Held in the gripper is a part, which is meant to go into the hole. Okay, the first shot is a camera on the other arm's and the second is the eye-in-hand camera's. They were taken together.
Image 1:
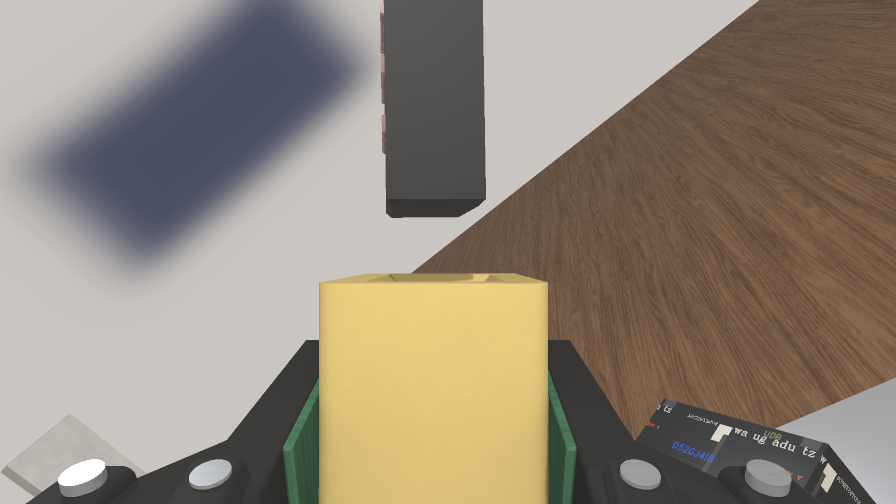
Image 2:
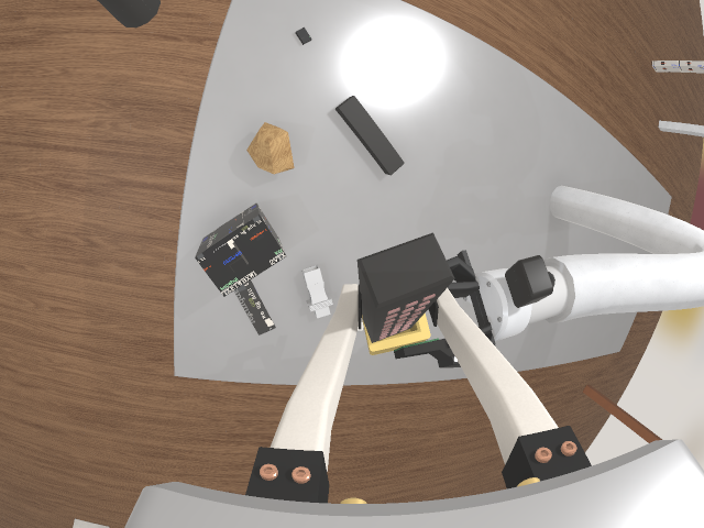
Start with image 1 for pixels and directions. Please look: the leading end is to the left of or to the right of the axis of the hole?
Left
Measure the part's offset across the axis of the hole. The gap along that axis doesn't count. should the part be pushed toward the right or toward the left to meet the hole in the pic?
toward the right
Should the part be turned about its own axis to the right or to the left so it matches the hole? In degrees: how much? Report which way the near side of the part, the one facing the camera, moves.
8.0 deg left
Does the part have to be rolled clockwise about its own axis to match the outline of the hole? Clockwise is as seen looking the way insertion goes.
Yes
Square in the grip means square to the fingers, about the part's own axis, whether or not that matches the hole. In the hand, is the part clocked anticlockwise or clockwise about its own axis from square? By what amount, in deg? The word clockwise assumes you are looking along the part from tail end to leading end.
19.2 deg anticlockwise
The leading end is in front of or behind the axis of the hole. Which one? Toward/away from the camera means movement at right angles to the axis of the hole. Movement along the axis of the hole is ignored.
Behind
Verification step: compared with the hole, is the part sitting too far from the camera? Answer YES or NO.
YES
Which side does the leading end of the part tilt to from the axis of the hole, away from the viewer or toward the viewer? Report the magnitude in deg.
0.1 deg toward
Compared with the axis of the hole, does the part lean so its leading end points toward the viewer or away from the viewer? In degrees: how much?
0.1 deg toward
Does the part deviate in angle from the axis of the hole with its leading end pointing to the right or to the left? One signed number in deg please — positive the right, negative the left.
0.9
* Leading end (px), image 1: (430, 212)
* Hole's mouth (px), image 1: (438, 277)
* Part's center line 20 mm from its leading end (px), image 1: (428, 123)
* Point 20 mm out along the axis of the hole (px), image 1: (438, 180)
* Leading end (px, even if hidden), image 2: (386, 323)
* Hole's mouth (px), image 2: (395, 321)
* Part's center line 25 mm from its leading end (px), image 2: (388, 318)
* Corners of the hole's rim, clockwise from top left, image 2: (373, 314), (411, 305), (418, 329), (379, 338)
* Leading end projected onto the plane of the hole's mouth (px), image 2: (385, 326)
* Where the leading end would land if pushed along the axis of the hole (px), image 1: (430, 275)
